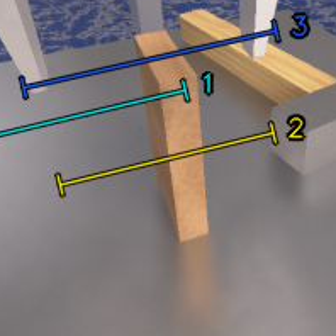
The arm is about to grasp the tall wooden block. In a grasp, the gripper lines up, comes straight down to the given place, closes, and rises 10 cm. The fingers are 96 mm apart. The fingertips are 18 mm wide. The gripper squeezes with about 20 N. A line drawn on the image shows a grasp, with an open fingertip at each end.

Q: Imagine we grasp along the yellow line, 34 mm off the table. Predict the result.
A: It's held firmly, and lifts cleanly.
